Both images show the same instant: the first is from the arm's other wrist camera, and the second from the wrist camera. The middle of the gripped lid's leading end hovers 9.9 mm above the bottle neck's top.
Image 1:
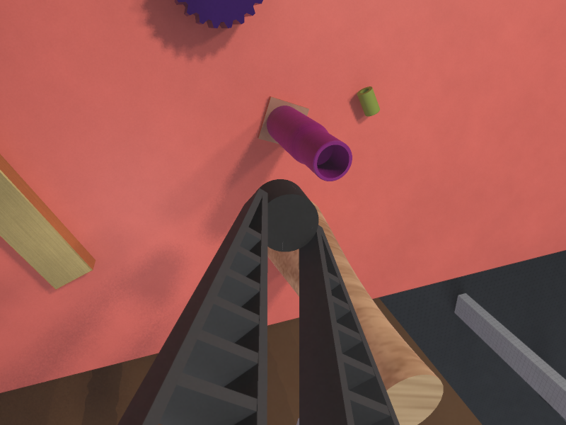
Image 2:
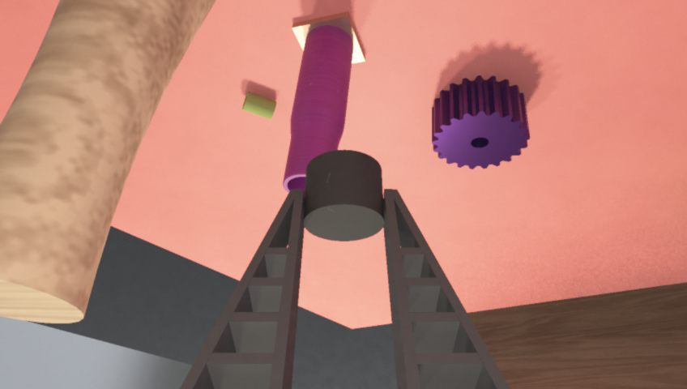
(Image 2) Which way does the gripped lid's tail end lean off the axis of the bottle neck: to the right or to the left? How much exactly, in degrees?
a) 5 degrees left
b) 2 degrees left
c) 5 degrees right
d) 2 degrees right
c
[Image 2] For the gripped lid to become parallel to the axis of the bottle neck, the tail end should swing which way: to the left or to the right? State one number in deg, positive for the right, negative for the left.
-5
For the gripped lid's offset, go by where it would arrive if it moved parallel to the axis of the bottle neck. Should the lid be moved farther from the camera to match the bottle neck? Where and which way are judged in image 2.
Yes
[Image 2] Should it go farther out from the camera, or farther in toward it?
Farther out from the camera, 29.5 mm.
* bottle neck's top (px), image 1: [333, 161]
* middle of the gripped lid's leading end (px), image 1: [278, 205]
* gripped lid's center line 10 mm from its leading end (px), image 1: [283, 215]
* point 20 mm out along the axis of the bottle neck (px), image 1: [353, 177]
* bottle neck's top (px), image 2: [307, 187]
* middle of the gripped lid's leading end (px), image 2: [343, 171]
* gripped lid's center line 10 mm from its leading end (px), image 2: [343, 198]
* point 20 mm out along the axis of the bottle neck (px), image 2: [300, 235]
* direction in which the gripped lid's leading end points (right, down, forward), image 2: [0.00, -0.86, 0.51]
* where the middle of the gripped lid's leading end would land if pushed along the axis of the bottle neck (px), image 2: [346, 146]
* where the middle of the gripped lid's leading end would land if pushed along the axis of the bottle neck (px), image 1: [272, 196]
